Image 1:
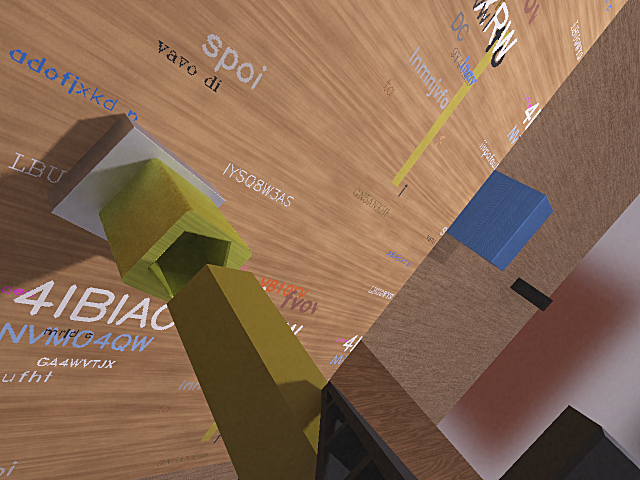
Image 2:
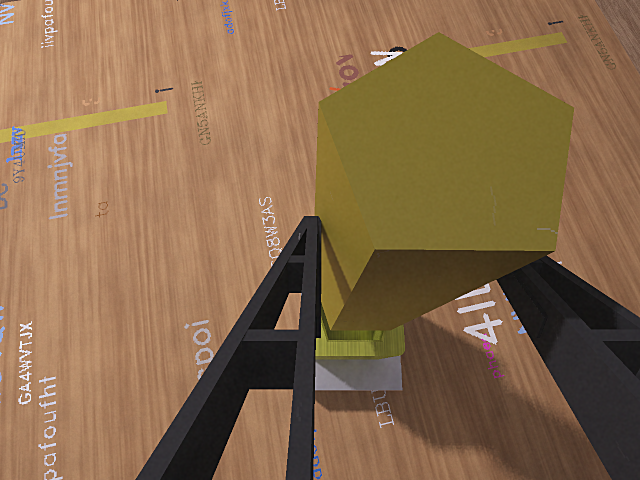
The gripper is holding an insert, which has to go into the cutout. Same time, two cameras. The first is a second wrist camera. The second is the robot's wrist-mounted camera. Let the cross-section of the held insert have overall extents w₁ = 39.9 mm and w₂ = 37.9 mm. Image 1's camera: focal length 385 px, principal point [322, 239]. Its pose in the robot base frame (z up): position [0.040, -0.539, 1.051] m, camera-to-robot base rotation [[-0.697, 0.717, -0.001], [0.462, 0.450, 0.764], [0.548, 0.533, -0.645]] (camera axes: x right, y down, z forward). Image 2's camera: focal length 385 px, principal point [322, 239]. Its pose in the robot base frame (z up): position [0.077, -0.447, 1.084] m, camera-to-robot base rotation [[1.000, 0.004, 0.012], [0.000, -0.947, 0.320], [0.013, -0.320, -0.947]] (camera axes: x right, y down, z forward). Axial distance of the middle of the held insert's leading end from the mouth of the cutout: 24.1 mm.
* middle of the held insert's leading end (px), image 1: [213, 297]
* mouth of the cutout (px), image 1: [193, 265]
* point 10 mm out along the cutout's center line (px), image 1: [199, 277]
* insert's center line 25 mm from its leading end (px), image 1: [233, 335]
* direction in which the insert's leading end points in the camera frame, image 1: [-0.53, -0.55, 0.65]
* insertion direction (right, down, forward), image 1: [-0.55, -0.53, 0.64]
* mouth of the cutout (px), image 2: [354, 303]
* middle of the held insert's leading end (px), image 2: [359, 289]
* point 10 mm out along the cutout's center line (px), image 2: [356, 299]
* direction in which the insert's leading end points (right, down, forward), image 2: [-0.03, 0.32, 0.95]
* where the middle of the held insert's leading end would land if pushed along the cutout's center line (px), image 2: [353, 299]
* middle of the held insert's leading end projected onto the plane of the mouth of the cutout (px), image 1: [195, 267]
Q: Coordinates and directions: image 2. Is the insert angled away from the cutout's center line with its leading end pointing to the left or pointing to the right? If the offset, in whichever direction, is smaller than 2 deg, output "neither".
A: neither
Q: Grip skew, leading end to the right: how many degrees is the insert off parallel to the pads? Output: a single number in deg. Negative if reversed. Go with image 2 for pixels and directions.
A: -2
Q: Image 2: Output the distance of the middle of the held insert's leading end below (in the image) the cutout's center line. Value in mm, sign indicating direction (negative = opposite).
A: -1.8
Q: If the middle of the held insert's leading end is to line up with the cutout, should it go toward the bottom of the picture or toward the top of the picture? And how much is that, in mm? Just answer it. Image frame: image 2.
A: 1.8 mm down
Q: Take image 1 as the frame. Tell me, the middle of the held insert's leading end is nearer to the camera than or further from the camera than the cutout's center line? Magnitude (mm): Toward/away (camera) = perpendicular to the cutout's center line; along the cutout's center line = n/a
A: 1.6 mm further
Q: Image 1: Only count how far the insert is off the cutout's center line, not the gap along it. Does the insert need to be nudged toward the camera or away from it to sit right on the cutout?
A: Toward it
